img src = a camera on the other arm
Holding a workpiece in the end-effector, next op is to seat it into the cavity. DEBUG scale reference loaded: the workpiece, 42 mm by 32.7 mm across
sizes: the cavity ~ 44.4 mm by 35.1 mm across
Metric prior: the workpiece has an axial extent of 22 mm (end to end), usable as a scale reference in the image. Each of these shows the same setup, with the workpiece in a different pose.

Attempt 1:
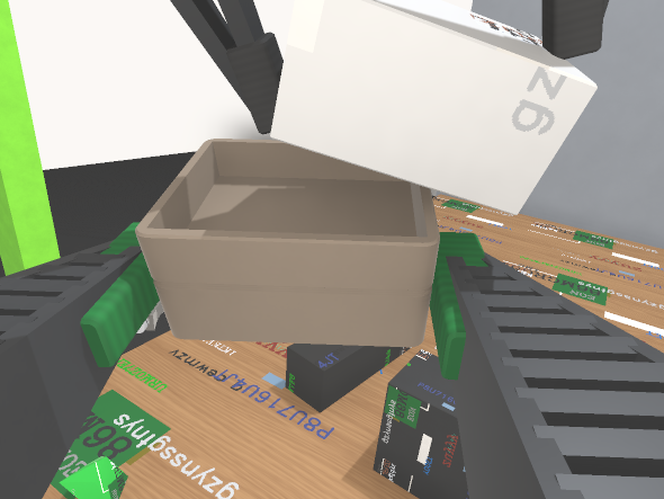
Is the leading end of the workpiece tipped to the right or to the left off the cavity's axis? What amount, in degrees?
16.1 degrees left

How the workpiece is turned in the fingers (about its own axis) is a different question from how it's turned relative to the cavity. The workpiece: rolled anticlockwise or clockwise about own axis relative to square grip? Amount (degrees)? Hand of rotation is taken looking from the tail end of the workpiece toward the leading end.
0.0 degrees

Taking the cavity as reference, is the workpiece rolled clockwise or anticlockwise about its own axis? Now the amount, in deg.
1.8 degrees clockwise

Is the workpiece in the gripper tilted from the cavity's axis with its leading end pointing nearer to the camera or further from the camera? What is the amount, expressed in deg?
1.4 degrees further
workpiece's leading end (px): [397, 139]
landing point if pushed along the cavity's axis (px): [395, 170]
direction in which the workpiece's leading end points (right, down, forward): [-0.29, 0.74, 0.61]

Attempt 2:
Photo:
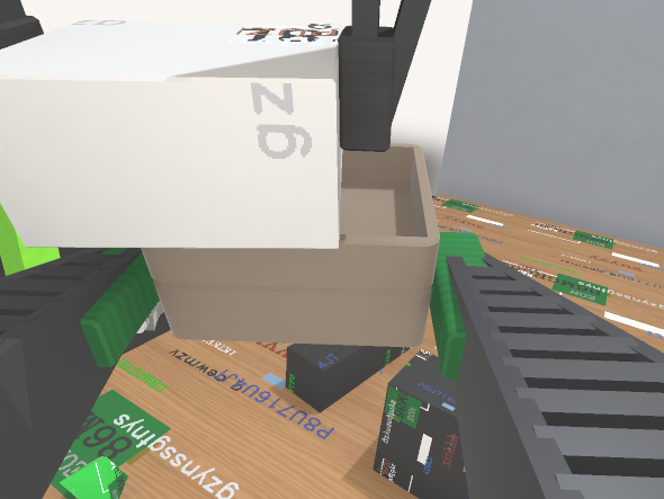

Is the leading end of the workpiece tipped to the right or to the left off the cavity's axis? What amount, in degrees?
0.0 degrees

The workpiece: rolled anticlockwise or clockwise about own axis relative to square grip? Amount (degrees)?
4.6 degrees anticlockwise

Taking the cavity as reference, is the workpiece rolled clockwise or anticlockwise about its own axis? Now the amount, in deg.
2.7 degrees anticlockwise

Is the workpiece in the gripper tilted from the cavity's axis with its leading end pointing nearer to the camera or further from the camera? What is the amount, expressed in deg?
0.0 degrees
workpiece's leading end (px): [213, 191]
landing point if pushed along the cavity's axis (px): [217, 208]
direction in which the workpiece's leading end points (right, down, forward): [-0.02, 0.78, 0.62]

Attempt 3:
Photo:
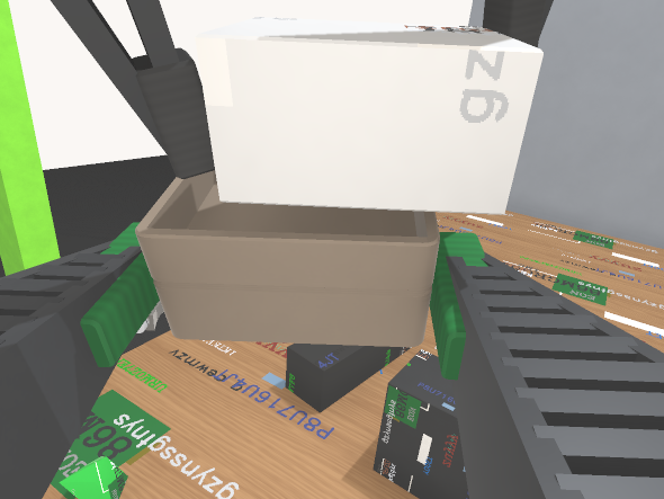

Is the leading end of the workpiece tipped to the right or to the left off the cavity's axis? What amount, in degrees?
1.5 degrees left

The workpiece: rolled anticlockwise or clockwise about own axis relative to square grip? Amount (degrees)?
27.8 degrees clockwise

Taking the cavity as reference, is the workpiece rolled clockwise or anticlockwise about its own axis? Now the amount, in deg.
0.2 degrees anticlockwise

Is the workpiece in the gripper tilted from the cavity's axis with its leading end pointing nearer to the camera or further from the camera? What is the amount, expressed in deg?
5.0 degrees nearer
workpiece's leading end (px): [364, 170]
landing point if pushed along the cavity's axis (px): [363, 188]
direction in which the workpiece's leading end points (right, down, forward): [-0.04, 0.83, 0.55]

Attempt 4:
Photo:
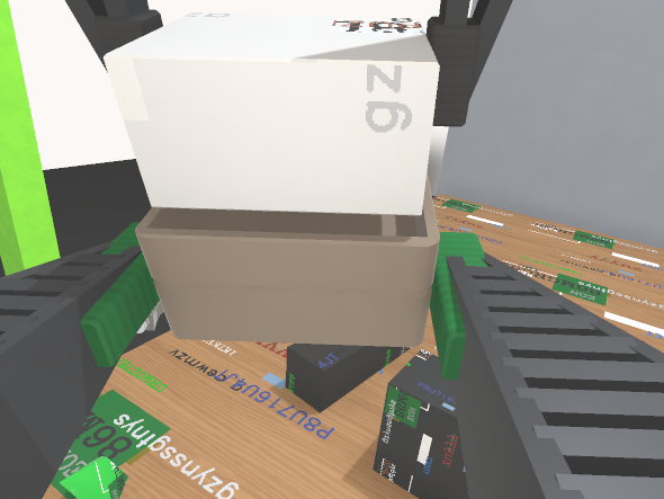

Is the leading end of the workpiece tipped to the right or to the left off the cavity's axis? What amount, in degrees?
0.0 degrees

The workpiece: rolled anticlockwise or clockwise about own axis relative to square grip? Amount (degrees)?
0.0 degrees

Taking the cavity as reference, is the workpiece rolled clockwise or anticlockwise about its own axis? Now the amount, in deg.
0.0 degrees

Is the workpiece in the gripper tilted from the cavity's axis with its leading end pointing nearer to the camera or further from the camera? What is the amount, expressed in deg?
0.0 degrees
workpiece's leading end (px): [300, 166]
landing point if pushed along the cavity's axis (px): [301, 180]
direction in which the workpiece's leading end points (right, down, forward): [-0.02, 0.78, 0.62]

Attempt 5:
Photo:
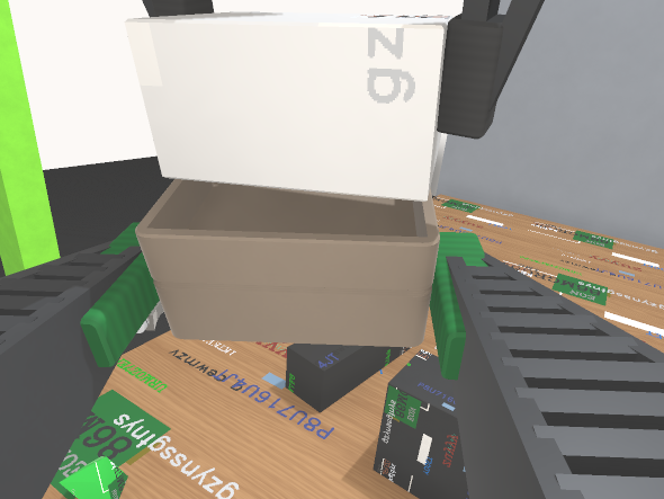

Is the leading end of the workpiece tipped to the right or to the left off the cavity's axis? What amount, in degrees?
0.2 degrees left

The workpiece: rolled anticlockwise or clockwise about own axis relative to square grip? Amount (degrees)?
13.1 degrees anticlockwise

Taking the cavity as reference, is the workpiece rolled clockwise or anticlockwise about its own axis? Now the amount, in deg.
10.5 degrees clockwise

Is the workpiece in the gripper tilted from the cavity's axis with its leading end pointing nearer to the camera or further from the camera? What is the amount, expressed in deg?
6.3 degrees nearer
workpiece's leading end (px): [319, 157]
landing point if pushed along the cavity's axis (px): [320, 181]
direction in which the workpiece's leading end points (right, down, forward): [-0.01, 0.84, 0.53]

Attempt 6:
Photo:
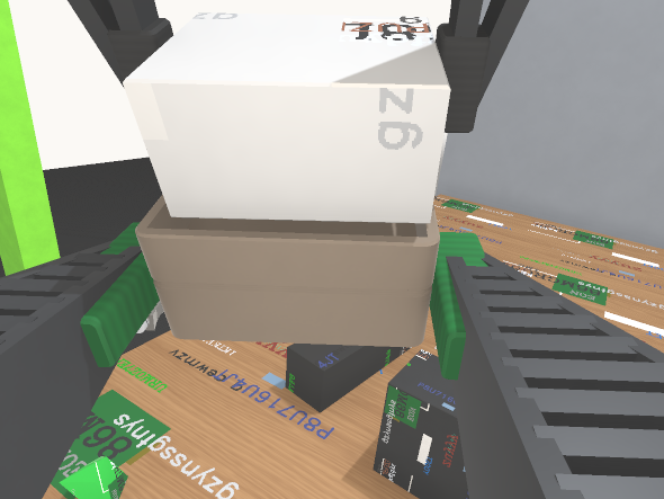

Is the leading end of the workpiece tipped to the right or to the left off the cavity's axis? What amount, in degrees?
1.0 degrees right

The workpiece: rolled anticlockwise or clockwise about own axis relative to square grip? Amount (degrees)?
0.0 degrees

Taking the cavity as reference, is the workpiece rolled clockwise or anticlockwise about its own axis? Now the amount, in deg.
0.4 degrees anticlockwise

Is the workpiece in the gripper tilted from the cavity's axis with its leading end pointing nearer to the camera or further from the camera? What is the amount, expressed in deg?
5.2 degrees further
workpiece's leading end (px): [311, 169]
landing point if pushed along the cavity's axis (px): [311, 177]
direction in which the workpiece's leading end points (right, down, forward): [-0.01, 0.72, 0.69]

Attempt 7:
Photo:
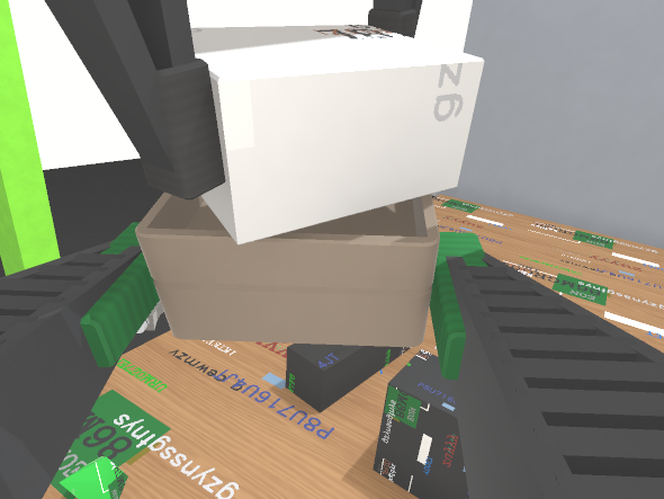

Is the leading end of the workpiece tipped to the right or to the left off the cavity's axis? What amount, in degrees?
3.1 degrees left

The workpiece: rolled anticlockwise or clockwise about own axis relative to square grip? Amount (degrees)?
26.5 degrees clockwise

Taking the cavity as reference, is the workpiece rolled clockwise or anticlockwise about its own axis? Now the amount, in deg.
35.1 degrees anticlockwise

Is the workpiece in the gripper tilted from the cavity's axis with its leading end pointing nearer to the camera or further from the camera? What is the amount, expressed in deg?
1.6 degrees nearer
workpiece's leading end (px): [314, 174]
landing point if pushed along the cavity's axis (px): [314, 181]
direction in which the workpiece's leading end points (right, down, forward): [-0.07, 0.80, 0.60]

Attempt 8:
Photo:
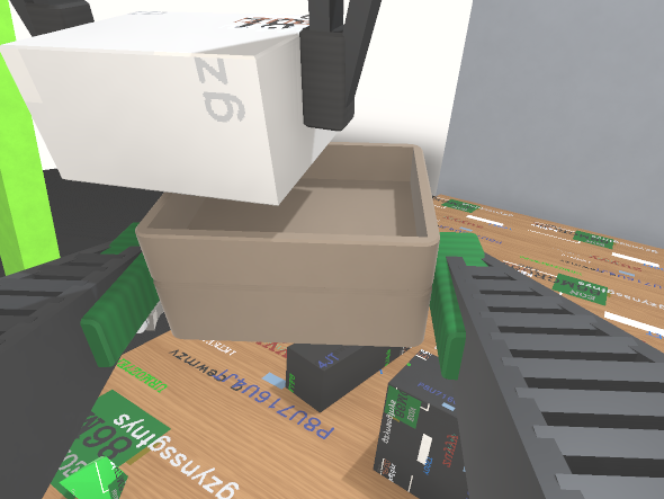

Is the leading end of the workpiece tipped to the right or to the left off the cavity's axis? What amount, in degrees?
2.0 degrees right

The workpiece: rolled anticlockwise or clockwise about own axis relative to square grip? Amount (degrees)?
0.0 degrees

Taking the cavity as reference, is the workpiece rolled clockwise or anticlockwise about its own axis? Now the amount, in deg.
13.2 degrees clockwise

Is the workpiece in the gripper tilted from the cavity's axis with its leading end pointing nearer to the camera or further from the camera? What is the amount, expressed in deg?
0.5 degrees nearer
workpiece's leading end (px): [213, 154]
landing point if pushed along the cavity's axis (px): [215, 163]
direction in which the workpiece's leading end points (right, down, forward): [0.02, 0.78, 0.62]
